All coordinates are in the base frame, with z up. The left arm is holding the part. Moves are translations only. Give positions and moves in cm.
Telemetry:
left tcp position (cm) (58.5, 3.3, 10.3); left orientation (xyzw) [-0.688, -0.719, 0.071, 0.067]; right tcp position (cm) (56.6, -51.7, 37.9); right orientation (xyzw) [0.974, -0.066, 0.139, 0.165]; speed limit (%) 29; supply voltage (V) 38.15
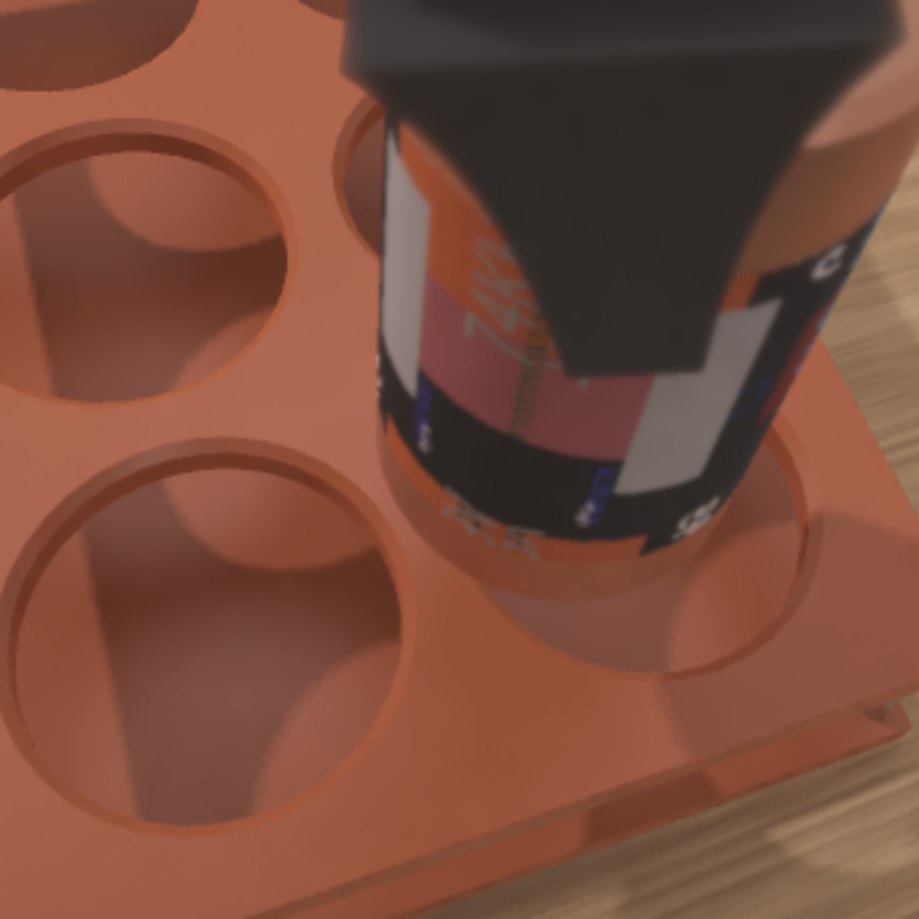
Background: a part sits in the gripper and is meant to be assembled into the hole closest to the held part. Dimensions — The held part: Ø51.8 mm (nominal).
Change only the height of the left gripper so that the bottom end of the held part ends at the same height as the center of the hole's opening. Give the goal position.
(58.5, 3.3, 6.6)
